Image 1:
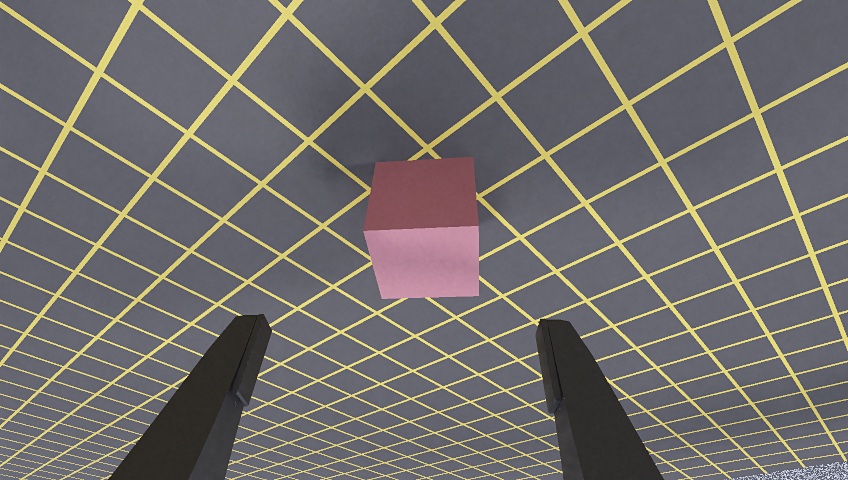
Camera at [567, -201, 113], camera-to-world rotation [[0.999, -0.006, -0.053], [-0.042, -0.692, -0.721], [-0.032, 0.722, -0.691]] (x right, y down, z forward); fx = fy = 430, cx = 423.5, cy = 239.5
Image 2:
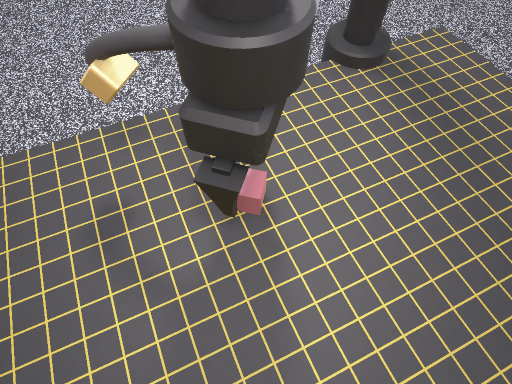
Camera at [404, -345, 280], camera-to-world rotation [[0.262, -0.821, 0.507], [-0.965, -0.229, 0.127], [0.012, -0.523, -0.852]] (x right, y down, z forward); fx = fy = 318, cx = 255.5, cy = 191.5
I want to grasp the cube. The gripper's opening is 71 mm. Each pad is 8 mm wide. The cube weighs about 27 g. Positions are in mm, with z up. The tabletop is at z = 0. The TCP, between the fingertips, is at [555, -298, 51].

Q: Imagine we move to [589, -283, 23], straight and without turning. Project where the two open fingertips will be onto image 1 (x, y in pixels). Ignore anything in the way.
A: [401, 210] and [657, 211]

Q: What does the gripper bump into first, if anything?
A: The cube
